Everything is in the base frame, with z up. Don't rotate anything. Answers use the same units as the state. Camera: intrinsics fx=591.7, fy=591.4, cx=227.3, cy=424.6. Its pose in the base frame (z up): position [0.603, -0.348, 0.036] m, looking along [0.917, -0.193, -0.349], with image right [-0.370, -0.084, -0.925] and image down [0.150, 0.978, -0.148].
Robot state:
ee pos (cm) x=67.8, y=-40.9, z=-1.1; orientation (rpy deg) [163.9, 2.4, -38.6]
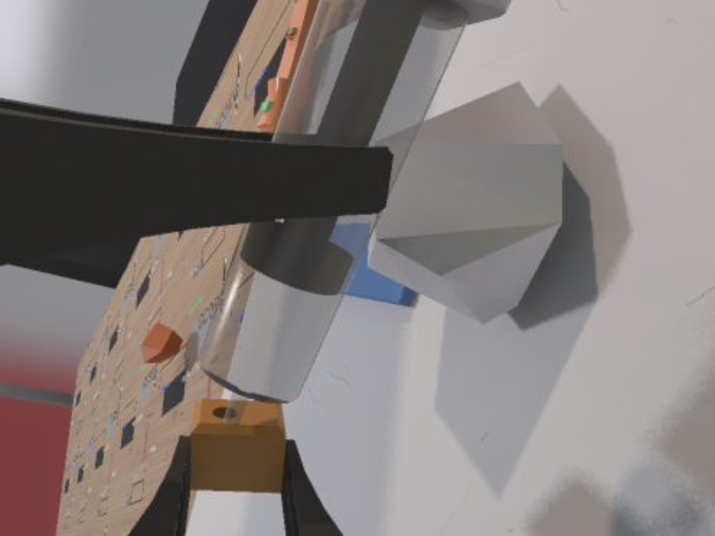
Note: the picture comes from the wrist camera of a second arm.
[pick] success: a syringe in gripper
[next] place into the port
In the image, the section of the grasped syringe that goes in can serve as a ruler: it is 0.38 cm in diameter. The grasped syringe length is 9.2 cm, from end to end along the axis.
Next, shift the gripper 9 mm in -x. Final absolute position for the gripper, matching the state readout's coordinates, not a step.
x=66.9, y=-40.9, z=-1.1
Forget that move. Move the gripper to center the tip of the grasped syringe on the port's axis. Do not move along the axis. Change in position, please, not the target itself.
x=0.5, y=-0.4, z=-0.1
